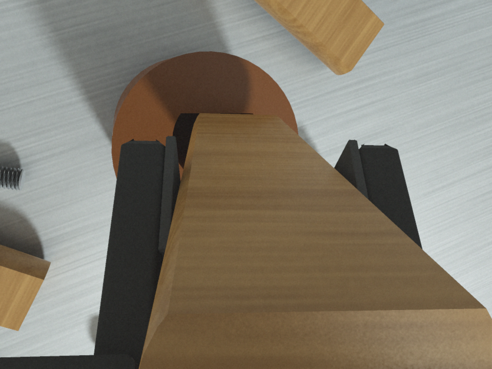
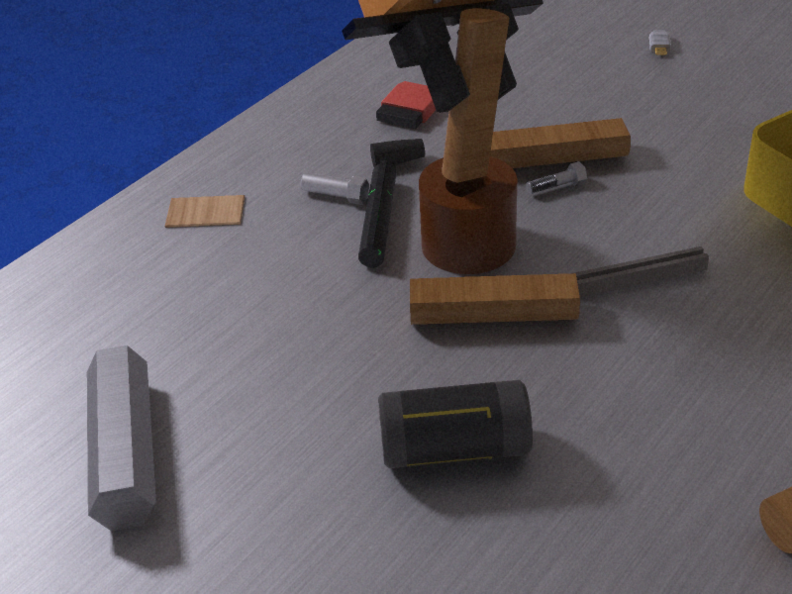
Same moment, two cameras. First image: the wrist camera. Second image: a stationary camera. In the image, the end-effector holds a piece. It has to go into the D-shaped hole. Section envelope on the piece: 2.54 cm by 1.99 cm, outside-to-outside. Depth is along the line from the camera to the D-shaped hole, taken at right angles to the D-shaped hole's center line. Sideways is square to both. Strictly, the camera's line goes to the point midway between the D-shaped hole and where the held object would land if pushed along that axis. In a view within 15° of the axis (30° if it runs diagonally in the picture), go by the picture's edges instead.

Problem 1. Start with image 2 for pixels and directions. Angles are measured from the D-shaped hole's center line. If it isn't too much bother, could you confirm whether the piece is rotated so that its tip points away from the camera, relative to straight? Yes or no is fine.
No

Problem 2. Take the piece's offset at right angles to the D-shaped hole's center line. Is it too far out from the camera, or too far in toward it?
Too far in toward the camera, 3.0 mm.

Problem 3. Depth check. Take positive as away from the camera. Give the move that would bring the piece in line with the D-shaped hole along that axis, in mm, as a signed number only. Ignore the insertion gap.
+3.0

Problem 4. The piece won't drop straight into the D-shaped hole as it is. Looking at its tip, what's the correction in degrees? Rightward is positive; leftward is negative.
+8°

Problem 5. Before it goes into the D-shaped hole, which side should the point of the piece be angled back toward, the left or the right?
It should be angled back toward the right.

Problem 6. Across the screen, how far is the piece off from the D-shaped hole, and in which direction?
2.3 mm to the left
